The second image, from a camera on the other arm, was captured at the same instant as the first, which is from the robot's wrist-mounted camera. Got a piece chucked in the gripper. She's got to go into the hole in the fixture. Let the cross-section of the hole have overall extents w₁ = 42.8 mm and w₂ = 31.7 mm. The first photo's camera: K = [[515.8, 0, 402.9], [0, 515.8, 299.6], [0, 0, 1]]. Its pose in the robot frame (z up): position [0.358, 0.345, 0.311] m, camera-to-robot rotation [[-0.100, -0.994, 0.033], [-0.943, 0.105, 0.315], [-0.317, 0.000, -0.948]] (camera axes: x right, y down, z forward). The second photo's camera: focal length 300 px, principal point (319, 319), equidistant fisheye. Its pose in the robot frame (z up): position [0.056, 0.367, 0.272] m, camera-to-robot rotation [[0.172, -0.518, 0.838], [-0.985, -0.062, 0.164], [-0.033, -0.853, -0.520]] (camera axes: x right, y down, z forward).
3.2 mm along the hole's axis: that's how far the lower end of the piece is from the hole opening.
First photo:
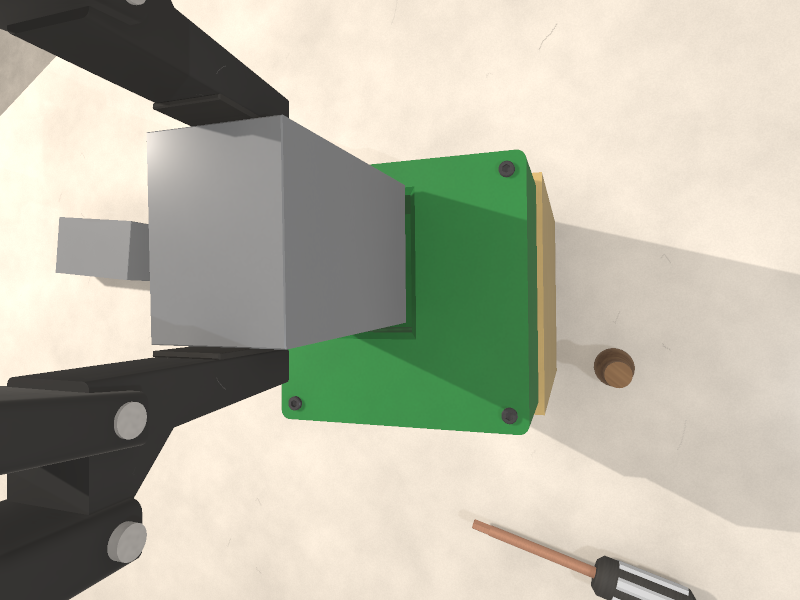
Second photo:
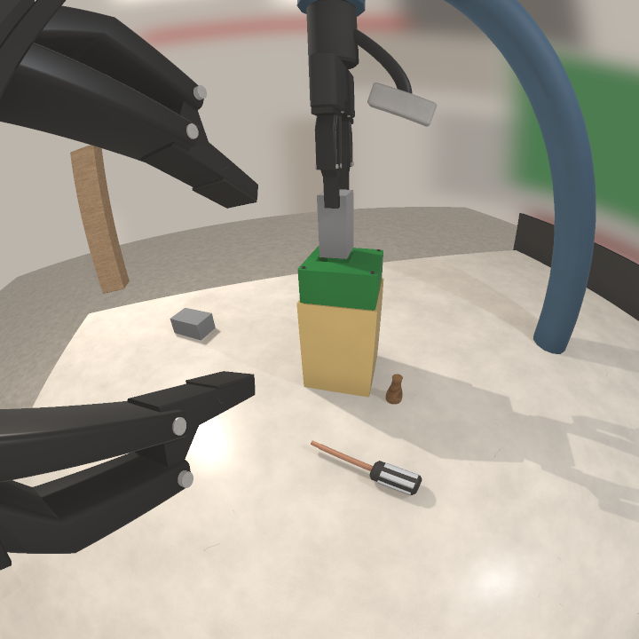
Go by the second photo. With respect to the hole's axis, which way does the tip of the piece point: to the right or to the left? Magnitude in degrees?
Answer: 0°

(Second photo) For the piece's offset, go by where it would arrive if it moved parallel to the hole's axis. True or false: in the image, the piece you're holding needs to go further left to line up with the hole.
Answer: True

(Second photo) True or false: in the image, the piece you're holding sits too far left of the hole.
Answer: False

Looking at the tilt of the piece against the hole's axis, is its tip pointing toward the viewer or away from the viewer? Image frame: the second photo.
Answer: Away

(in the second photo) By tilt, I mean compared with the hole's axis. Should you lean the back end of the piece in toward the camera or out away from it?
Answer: away

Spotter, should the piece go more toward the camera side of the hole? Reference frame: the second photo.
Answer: Yes

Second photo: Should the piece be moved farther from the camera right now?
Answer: No
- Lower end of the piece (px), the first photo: (359, 255)
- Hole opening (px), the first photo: (361, 264)
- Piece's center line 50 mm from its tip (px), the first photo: (268, 243)
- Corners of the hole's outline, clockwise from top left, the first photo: (316, 201), (408, 193), (409, 332), (317, 332)
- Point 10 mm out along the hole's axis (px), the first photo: (348, 262)
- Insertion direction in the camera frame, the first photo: [0.32, 0.00, 0.95]
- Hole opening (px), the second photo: (336, 255)
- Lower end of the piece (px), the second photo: (337, 251)
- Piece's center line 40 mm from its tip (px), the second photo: (336, 217)
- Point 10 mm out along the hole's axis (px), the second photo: (336, 246)
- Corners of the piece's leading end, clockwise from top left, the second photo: (328, 245), (353, 246), (346, 259), (319, 257)
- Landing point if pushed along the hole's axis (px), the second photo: (337, 254)
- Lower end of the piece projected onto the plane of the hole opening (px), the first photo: (363, 256)
